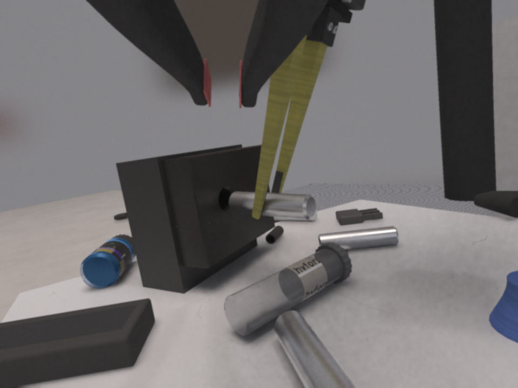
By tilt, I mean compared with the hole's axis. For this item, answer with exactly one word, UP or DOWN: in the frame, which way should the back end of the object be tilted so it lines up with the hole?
UP
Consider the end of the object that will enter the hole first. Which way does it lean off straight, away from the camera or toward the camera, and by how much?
Away from the camera, 4°
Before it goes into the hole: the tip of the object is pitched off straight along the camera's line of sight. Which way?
Away from the lens
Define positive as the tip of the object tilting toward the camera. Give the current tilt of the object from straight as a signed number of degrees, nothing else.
-4
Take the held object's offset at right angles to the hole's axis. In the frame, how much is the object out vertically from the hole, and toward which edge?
2 mm, toward the bottom edge
